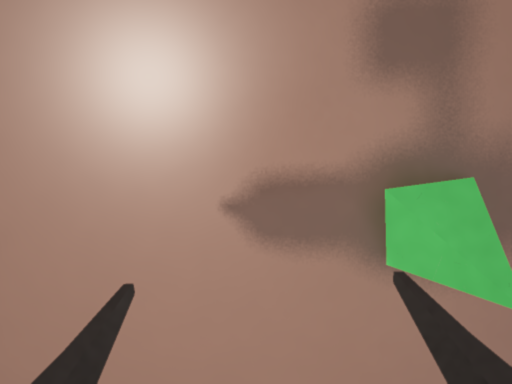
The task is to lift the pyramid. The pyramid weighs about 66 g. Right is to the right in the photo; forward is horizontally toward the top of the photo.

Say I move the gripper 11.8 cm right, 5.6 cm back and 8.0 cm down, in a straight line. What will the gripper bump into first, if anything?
The pyramid
